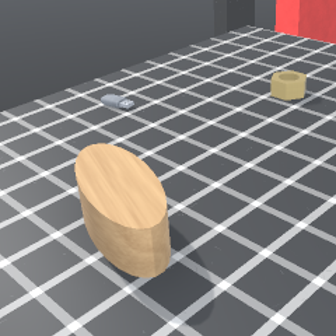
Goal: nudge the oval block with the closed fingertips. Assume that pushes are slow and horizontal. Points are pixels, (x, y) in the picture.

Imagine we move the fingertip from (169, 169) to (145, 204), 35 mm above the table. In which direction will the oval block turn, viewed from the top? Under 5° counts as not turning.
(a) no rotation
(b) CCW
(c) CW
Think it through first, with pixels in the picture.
In the picture, it goes mostly down.
The center of mass is at (121, 203). Projected to the push's height, it's at (118, 187).
The push's line passes right of the center of mass.
Pushing down, right of the center of mass, turns it clockwise.
Answer: c
